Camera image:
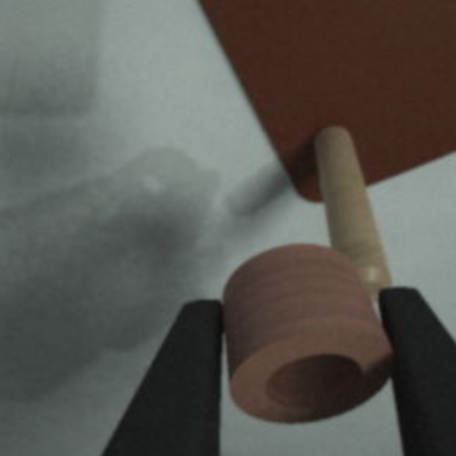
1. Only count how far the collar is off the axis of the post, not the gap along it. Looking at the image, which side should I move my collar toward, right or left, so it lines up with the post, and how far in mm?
Right, 11.8 mm
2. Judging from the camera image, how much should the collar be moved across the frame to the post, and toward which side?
11.8 mm toward the right
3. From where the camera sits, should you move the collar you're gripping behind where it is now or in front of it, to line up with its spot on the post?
Behind
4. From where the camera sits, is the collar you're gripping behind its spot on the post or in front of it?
In front
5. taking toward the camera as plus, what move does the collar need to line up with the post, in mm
-15.7 mm
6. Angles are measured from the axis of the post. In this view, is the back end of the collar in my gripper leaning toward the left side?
No
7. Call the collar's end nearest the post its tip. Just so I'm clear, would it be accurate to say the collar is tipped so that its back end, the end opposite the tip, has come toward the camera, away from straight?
Yes
